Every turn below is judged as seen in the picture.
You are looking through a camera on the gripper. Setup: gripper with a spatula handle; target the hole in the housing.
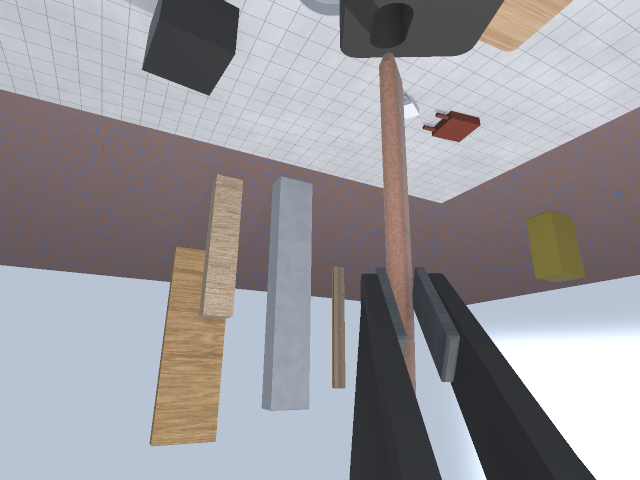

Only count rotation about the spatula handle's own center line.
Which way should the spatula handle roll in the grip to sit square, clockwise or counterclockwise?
clockwise
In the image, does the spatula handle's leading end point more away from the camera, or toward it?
away
